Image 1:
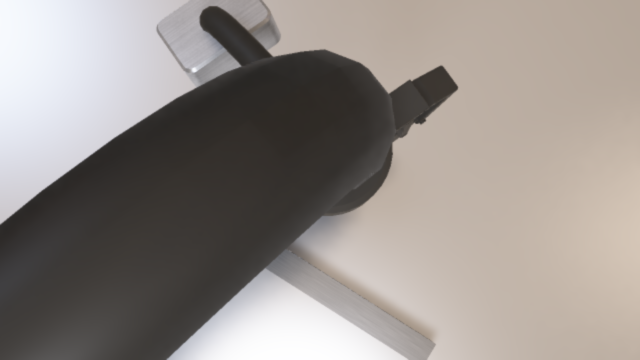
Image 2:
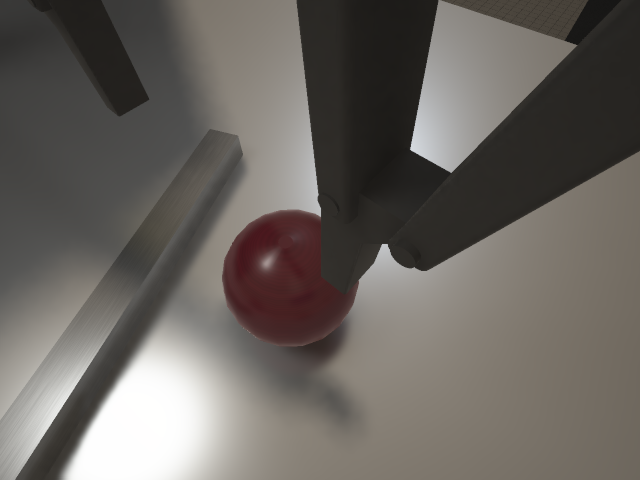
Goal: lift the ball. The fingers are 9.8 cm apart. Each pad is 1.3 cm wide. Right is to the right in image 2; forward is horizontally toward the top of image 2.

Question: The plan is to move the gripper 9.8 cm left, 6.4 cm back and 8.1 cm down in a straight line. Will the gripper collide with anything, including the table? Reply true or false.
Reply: false
